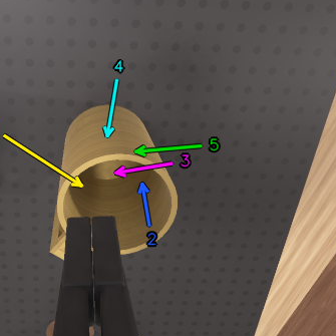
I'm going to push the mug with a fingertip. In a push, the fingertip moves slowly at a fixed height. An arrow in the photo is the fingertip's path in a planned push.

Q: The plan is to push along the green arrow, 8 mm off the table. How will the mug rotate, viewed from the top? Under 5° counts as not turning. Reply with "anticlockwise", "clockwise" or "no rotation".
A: no rotation
